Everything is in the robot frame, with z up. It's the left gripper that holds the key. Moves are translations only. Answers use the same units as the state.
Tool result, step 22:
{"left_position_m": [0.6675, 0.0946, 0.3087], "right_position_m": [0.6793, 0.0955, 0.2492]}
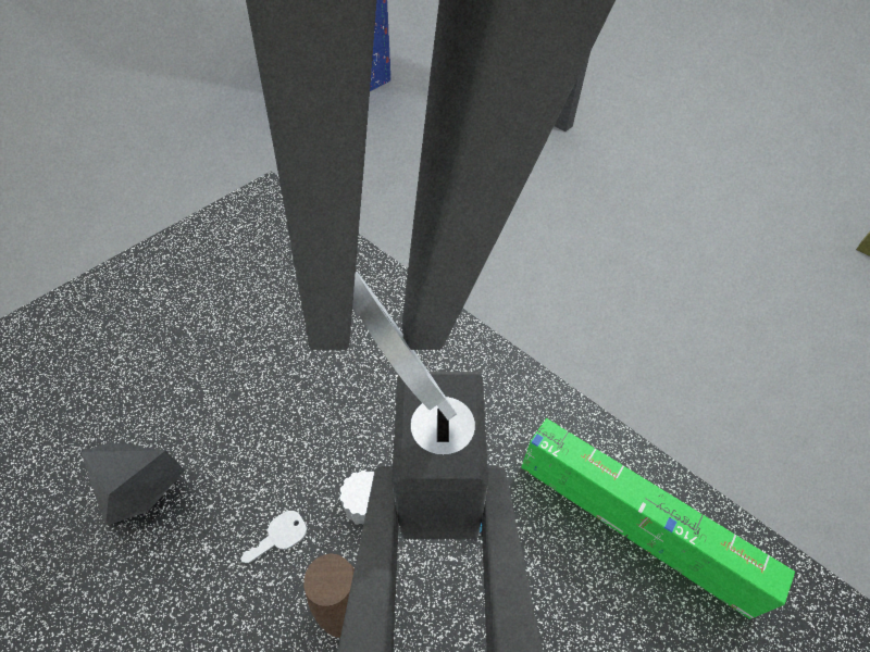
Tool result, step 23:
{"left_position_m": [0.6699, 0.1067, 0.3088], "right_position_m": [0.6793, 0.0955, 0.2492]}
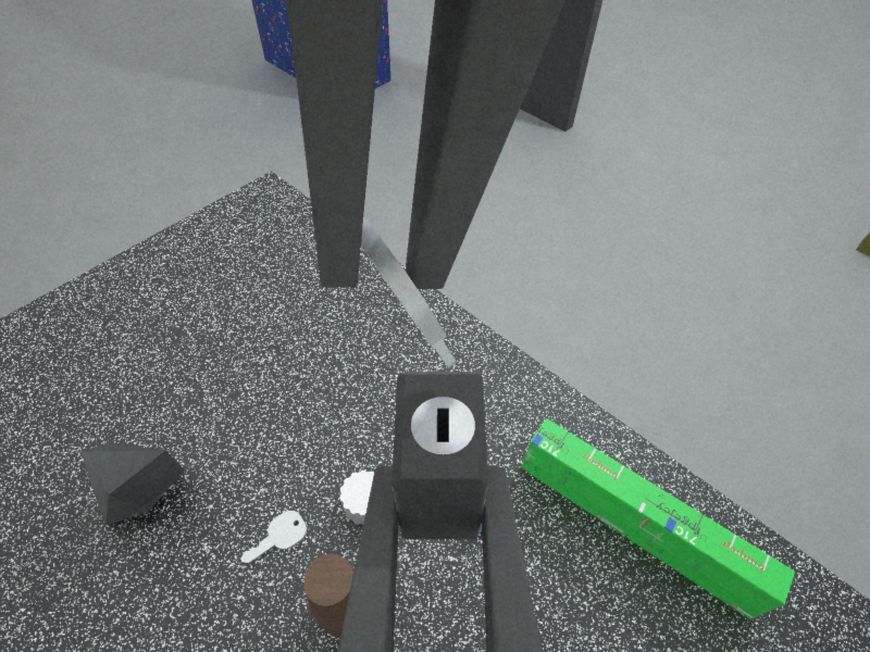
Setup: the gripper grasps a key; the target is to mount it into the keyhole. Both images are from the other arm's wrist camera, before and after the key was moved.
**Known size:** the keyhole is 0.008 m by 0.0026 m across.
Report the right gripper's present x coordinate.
0.6793 m
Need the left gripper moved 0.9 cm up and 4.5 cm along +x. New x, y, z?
[0.7149, 0.1067, 0.3178]
